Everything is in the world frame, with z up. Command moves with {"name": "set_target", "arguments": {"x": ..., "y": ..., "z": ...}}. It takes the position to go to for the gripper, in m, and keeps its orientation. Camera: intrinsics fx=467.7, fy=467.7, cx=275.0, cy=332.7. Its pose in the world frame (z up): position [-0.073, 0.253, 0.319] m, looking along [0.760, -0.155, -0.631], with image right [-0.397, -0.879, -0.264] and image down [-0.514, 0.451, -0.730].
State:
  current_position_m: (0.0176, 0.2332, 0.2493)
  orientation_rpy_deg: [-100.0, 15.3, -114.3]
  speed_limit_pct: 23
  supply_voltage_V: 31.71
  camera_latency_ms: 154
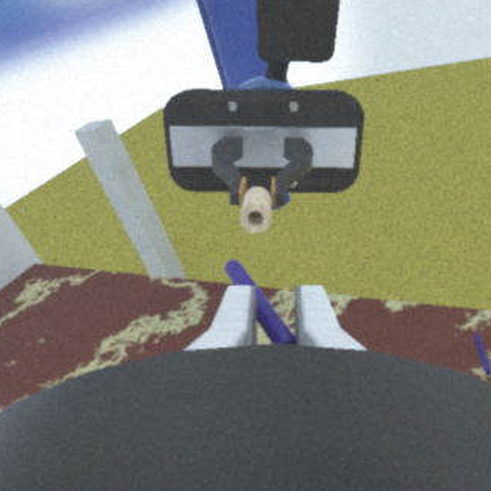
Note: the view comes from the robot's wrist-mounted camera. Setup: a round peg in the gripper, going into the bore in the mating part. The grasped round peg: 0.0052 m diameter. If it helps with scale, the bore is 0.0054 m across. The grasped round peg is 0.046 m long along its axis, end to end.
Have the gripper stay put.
{"name": "set_target", "arguments": {"x": 0.0176, "y": 0.2332, "z": 0.2493}}
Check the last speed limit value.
23%
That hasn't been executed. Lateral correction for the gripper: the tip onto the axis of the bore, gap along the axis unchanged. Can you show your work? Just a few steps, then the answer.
Now at (0.0176, 0.2332, 0.2493)
Move by (-0.0020, -0.0071, 0.0047)
x: 0.0176 - 0.0020 = 0.0156
y: 0.2332 - 0.0071 = 0.2261
z: 0.2493 + 0.0047 = 0.2540
Answer: {"name": "set_target", "arguments": {"x": 0.0156, "y": 0.2261, "z": 0.2540}}
